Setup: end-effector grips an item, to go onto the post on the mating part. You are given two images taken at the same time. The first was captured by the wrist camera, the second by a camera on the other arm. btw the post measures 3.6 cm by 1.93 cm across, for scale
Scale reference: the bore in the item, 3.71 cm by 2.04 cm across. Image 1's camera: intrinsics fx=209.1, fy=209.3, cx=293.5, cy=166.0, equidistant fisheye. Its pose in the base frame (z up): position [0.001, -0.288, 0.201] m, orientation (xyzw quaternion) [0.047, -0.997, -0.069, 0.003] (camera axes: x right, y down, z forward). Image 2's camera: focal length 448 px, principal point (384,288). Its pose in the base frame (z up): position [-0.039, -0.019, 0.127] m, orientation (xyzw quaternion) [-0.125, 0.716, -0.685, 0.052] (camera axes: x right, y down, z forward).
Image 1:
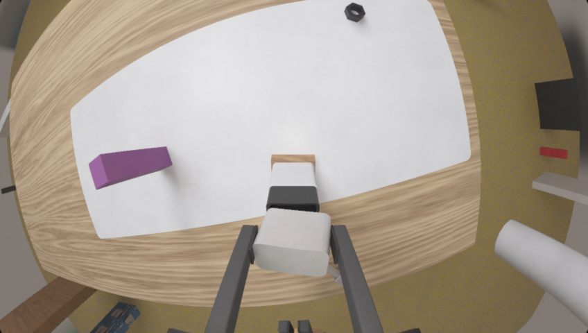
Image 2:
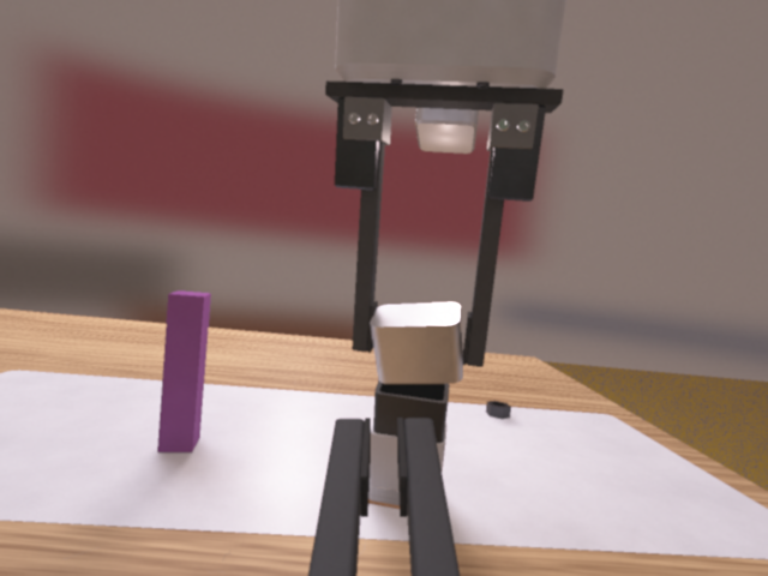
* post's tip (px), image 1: (292,215)
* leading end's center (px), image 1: (298,224)
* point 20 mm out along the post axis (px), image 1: (292,234)
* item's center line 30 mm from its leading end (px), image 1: (290,261)
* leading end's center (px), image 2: (421,370)
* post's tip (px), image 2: (412,387)
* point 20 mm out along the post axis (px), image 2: (415,351)
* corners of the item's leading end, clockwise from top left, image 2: (385,358), (463,356), (462,383), (376,384)
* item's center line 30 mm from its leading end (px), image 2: (415,314)
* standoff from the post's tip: 10 mm
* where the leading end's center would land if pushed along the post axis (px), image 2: (419,388)
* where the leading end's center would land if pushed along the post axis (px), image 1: (297,214)
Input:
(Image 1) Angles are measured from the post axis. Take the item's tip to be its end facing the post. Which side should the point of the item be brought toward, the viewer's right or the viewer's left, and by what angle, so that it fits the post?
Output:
The viewer's left, 9°
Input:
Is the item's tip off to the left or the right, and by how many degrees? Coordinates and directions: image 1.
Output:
The right, 9°
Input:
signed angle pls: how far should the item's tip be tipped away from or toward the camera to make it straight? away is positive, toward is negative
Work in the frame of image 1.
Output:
+3°
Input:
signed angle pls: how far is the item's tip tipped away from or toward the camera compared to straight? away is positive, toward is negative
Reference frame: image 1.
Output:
-3°
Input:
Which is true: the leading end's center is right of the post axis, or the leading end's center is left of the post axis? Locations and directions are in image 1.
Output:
right
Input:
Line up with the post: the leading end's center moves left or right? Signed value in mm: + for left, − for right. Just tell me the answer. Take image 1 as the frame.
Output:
3
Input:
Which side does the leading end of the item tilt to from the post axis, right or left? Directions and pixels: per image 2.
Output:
right
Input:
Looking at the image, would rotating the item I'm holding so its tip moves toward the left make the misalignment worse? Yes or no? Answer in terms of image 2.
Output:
No
